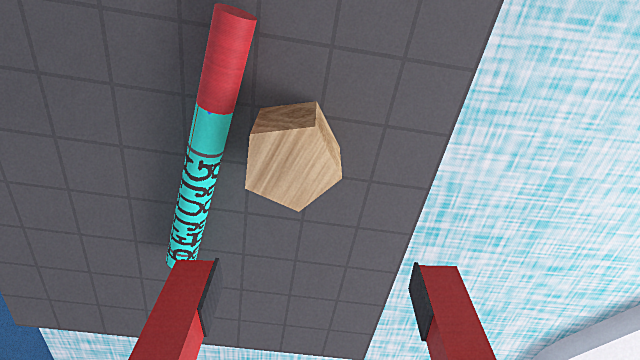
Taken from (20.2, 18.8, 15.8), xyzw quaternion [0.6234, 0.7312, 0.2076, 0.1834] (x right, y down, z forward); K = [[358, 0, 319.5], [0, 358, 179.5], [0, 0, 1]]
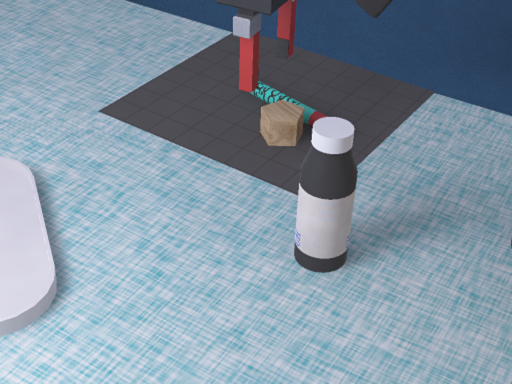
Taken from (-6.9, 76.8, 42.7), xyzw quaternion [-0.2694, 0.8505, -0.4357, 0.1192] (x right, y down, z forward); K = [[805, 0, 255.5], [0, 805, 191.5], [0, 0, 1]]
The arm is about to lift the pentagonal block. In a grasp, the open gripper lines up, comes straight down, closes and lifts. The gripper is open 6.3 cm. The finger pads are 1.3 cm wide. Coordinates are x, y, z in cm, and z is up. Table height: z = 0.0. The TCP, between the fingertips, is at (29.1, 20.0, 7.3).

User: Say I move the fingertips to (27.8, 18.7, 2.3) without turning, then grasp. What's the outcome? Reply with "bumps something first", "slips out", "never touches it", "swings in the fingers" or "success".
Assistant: success
